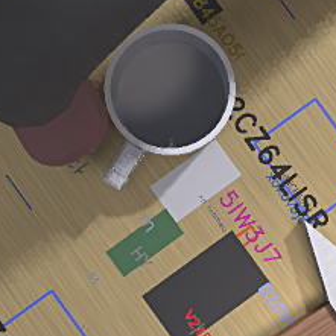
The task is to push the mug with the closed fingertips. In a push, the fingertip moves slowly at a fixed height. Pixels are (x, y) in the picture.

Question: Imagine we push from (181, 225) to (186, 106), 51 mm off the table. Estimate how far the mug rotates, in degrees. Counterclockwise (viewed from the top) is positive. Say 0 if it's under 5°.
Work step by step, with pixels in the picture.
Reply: In the picture, it goes mostly up.
The center of mass is at (165, 102).
The push's line passes right of the center of mass.
Pushing up, right of the center of mass, turns it counterclockwise.
Answer: 33
